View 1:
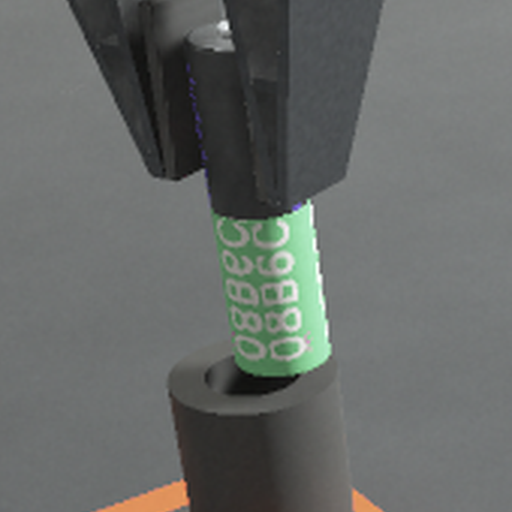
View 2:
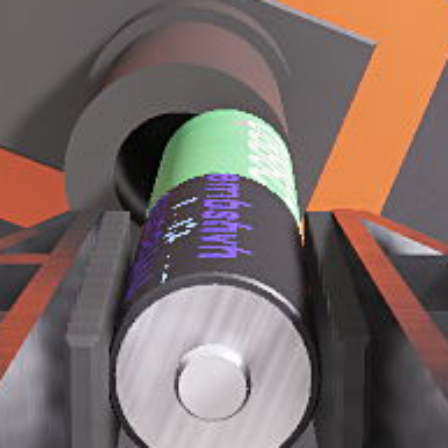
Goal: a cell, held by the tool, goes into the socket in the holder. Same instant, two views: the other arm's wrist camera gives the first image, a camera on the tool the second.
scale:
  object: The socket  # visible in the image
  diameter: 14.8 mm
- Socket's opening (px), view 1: (253, 373)
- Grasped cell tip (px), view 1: (283, 356)
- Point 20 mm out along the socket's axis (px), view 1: (235, 254)
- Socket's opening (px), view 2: (179, 176)
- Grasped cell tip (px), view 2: (226, 173)
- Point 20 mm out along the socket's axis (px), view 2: (170, 234)
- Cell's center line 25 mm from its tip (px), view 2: (221, 250)
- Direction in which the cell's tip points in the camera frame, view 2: [0.02, -0.14, 0.99]
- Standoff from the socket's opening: 4 mm
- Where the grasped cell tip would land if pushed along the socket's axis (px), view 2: (226, 164)
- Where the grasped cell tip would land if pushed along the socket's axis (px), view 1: (285, 377)
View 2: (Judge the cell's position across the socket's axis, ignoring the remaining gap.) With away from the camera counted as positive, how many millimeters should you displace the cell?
2 mm
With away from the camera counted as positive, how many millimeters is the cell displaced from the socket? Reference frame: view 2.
-2 mm
